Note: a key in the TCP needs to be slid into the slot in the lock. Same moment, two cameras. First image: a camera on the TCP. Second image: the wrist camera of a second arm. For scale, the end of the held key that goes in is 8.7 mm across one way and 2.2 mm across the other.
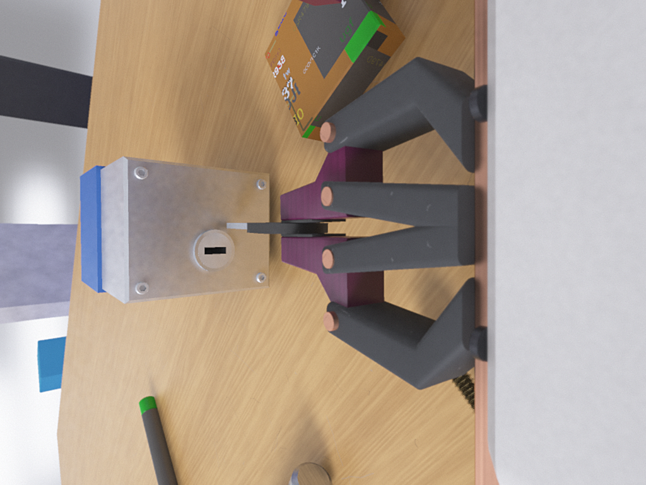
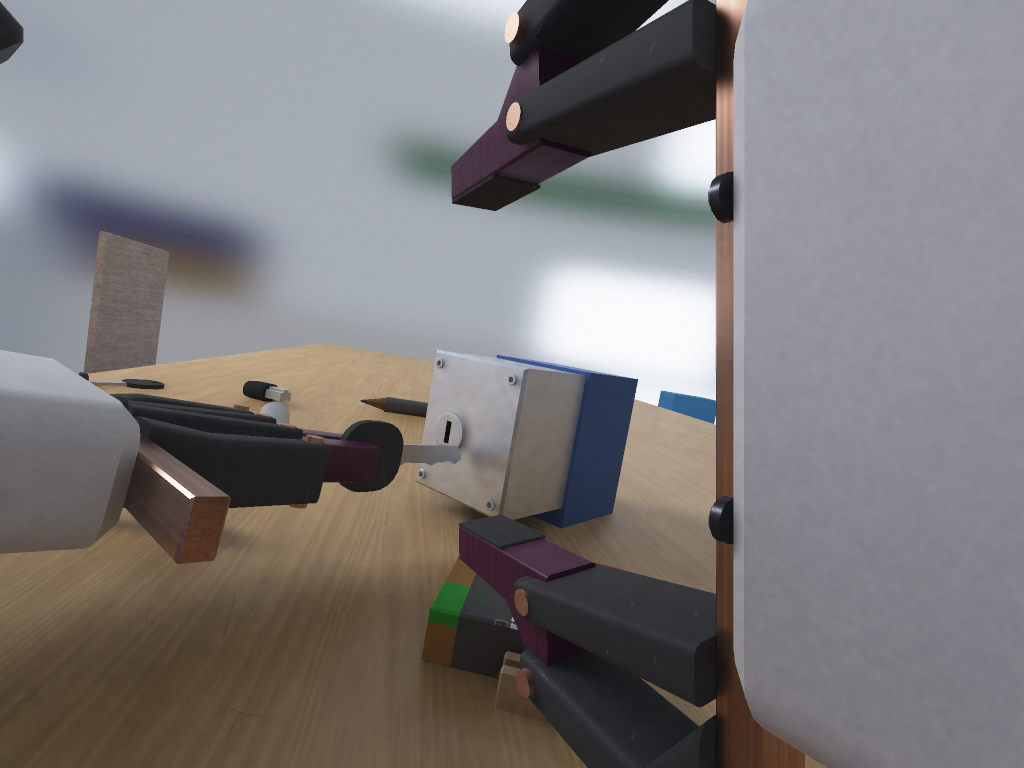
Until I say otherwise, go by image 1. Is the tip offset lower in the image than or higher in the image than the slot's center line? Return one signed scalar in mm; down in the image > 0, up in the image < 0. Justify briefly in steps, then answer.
Tip at (233, 225), slot at (215, 250)
Gap along the axis ≈ 1.4 mm
Pushed straight in, it lands at (232, 225)
Its miss has a component of 26.2 px up in the image
Scale that way ≈ 2.39 px/mm
Offset = 26.2 / 2.39 = 11.0 mm
Answer: -11.0

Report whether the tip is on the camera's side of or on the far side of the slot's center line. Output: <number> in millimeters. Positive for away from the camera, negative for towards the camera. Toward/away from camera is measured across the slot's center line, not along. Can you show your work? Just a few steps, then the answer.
Image 1: tip at (233, 225), slot at (215, 250)
Image 2: tip at (459, 455), slot at (447, 432)
Let g be the gap along the axis, d the offset away from image 1's camera, and s the offset downward in image 1
s ≈ -10.9 mm
In image 1 it looks 5.9 mm out along the axis: 0.41 g + 0.91 d + 0.08 s = 5.9
In image 2 it looks -4.6 mm out along the axis: 0.73 g + 0.21 d + 0.65 s = -4.6
Solving: g = 1.5 mm, d = 6.8 mm
Answer: 6.8

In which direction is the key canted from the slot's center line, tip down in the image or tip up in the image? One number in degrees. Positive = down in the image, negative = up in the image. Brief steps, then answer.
Tip at (233, 225)
50 mm back along its center line: (299, 228)
If it were straight, that would be at (305, 225)
The difference has a component of 3.4 px down in the image
At about 3.15 px/mm, that's 3.4 / 3.15 = 1.1 mm
Its back end leans asin(1.1 / 50) = 1° that way, so its tip points up in the image
Answer: -1

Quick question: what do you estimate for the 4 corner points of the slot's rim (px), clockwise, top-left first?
(204, 247), (226, 246), (226, 253), (204, 254)

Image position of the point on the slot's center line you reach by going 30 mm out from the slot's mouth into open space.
(251, 254)

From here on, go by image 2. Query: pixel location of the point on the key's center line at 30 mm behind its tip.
(400, 455)

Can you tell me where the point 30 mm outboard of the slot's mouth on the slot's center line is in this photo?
(389, 433)

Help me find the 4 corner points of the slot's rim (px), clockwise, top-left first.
(447, 420), (451, 421), (448, 443), (443, 442)

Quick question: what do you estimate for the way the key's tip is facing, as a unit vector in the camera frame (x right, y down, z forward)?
[0.64, 0.11, 0.76]

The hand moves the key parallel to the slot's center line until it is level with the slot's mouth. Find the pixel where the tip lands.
(461, 455)

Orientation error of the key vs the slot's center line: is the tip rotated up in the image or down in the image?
down

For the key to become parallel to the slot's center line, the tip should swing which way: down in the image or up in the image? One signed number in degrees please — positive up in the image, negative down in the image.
3

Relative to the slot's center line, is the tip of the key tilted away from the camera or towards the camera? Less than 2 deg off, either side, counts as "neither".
neither
